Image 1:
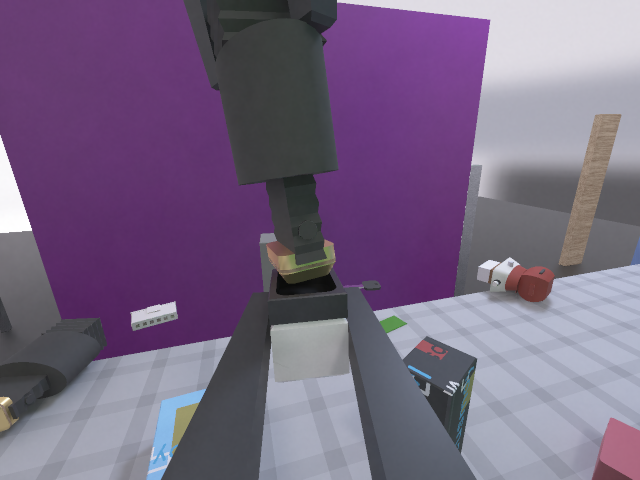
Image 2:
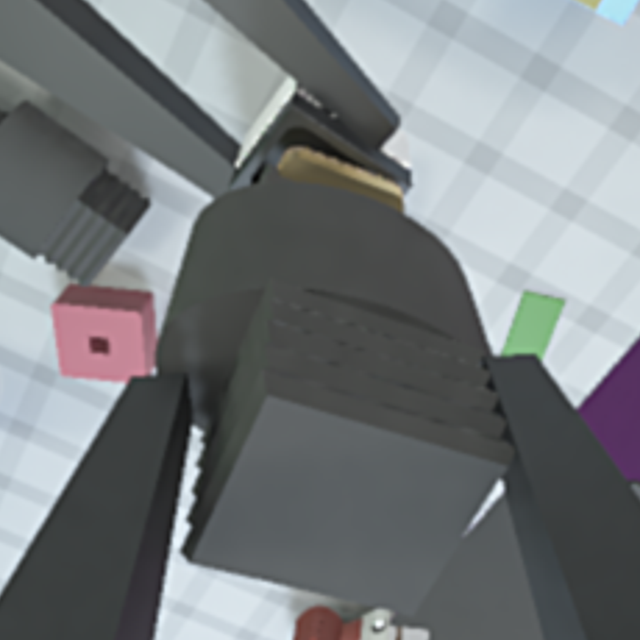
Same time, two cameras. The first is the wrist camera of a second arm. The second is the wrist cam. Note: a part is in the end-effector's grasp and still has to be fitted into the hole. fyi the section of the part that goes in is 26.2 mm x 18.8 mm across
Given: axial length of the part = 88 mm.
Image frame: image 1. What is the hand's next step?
Tilt the part's back end 5.5° right, pivoting on its tip. Turn it 13.2° clockwise, as seen from its back end. Shift the part 1 mm right and 2 mm towards the camera. Then guide it straight in.
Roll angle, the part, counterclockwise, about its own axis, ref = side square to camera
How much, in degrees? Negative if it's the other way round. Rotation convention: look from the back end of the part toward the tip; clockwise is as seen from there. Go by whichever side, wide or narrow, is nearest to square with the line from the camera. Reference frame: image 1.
13.5
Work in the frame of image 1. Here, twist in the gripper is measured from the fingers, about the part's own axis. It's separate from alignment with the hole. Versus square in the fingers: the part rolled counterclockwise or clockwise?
clockwise
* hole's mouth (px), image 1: [304, 279]
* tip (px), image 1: [301, 271]
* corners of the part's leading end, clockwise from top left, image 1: [276, 269], [312, 260], [331, 273], [288, 285]
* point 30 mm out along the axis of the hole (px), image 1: [299, 192]
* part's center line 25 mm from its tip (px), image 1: [290, 201]
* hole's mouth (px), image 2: [320, 187]
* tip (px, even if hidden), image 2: [331, 196]
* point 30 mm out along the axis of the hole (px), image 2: [312, 265]
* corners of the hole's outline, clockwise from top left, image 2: [294, 119], [397, 188], [345, 249], [243, 186]
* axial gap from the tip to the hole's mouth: 2 mm
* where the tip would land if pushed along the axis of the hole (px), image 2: [331, 191]
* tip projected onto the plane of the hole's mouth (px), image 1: [302, 277]
